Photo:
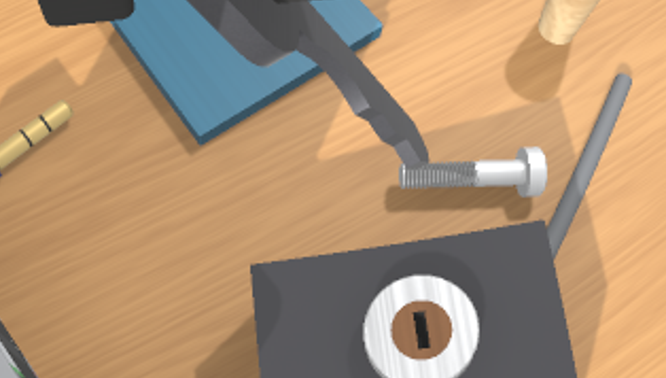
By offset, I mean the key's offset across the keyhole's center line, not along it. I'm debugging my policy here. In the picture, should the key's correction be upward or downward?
Downward
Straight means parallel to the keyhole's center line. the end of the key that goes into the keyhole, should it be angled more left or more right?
left
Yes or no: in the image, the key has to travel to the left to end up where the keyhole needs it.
No
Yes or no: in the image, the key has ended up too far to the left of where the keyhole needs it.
Yes
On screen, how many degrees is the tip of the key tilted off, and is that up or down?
17°, down
